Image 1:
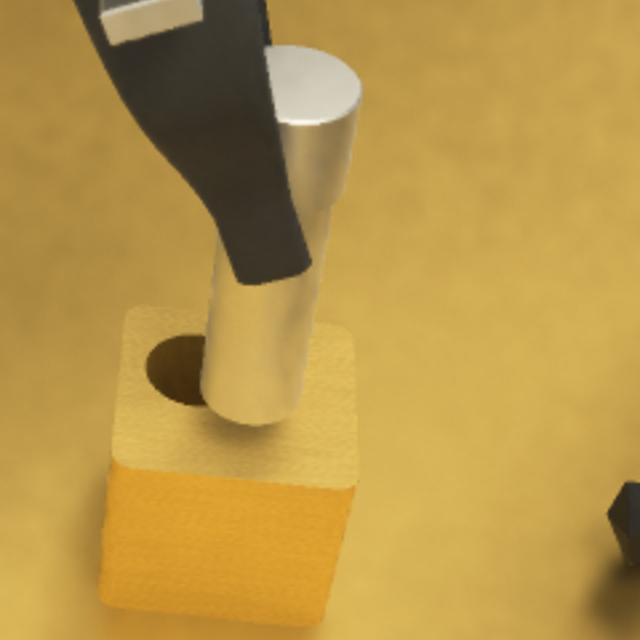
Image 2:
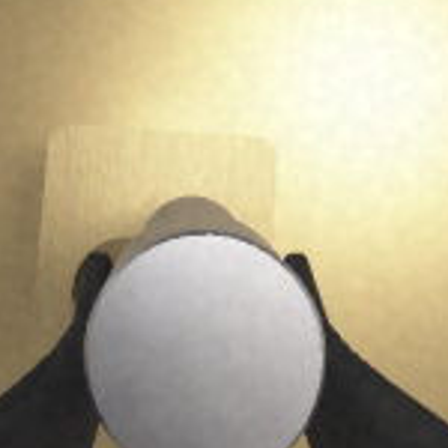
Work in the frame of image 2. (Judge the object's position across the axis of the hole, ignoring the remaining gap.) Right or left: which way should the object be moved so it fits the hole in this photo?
left
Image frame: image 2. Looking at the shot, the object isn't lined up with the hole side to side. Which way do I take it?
Left
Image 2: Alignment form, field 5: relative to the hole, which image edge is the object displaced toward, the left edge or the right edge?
Right edge
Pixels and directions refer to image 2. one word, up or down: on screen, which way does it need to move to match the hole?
down
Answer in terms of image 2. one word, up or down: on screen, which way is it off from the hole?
up
